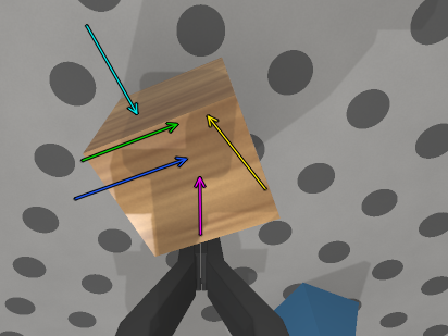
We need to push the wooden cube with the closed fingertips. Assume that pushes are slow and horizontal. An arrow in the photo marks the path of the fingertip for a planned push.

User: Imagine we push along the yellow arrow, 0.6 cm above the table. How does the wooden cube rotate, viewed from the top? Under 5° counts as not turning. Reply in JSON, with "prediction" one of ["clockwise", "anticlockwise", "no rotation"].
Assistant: {"prediction": "anticlockwise"}
